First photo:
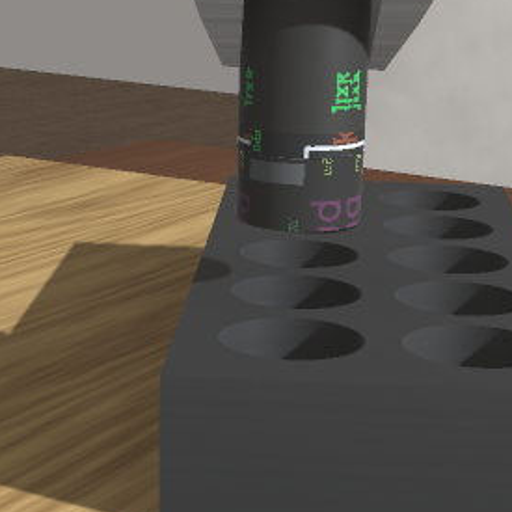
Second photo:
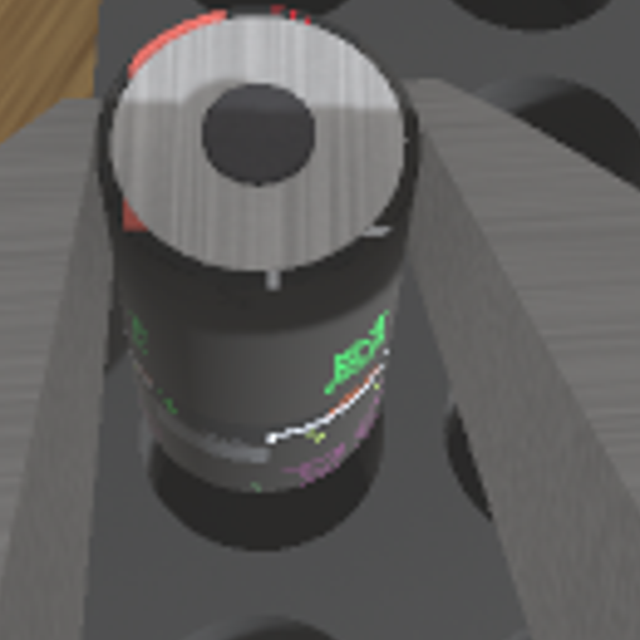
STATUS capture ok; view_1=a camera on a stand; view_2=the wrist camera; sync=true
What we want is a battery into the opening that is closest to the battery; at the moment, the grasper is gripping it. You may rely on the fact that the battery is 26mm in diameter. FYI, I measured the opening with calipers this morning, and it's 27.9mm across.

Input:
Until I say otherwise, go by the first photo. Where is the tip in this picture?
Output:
[297, 219]
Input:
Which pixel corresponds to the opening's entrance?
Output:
[296, 291]
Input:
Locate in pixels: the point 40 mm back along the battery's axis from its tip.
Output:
[305, 22]
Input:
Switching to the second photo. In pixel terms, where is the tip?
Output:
[260, 374]
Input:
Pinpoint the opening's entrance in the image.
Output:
[262, 430]
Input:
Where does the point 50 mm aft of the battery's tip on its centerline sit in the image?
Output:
[258, 137]
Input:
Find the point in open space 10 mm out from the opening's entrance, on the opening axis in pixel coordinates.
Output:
[262, 398]
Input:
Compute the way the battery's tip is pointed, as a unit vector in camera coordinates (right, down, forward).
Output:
[-0.04, 0.50, 0.87]
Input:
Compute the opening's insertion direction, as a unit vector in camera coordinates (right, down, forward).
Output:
[-0.04, 0.50, 0.87]
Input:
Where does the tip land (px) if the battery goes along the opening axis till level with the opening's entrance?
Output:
[260, 425]
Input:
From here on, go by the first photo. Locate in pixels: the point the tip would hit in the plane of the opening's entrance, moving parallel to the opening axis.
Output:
[294, 290]
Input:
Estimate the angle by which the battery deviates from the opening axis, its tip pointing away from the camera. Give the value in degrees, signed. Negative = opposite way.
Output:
0
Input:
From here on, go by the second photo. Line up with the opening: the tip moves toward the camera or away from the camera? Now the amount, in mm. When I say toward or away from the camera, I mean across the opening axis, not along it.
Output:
Toward, 0.7 mm
